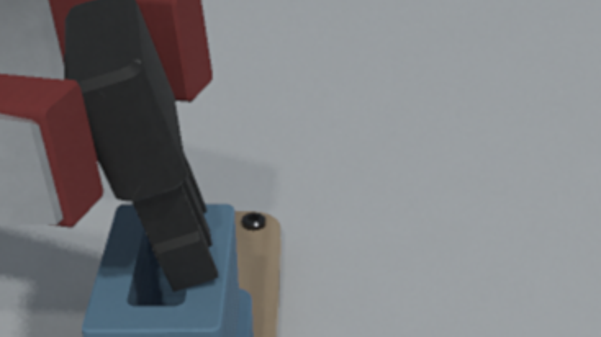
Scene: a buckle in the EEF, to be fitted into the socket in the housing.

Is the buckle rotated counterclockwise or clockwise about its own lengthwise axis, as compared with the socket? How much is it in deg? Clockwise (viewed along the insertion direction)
counterclockwise, 10°
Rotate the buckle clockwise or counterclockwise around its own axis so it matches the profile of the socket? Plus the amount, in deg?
clockwise, 10°
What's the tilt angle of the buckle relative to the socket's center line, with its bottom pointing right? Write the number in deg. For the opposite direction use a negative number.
+15
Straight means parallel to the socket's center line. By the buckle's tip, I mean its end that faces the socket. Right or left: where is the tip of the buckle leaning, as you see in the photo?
right
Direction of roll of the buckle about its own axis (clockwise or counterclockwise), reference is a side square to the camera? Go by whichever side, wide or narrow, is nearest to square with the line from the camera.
clockwise
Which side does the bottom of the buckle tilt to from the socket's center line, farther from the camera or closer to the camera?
farther
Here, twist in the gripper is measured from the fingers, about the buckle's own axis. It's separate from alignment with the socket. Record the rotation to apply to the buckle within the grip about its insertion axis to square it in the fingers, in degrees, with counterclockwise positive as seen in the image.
-28°
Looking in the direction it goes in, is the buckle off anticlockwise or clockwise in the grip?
anticlockwise
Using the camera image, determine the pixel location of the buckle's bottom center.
(190, 246)
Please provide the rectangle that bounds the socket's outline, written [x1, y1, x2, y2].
[125, 219, 198, 306]
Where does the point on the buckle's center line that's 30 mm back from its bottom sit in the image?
(113, 69)
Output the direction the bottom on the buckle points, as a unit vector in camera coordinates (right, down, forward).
[0.19, 0.75, 0.64]
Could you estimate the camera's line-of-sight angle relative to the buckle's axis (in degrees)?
56°
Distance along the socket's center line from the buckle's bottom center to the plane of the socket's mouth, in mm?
1 mm
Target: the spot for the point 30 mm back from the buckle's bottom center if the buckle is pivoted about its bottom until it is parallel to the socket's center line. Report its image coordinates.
(173, 55)
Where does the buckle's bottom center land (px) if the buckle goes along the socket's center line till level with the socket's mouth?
(190, 253)
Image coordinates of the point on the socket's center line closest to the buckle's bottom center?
(163, 253)
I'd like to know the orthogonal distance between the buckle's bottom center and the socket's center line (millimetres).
4 mm
